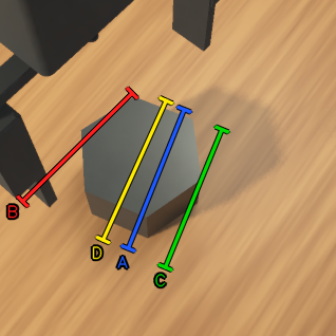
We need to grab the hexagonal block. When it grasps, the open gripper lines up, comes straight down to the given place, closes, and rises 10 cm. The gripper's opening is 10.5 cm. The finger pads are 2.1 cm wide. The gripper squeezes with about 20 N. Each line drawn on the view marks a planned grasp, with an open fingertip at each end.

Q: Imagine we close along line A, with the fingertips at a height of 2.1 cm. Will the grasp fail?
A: No.
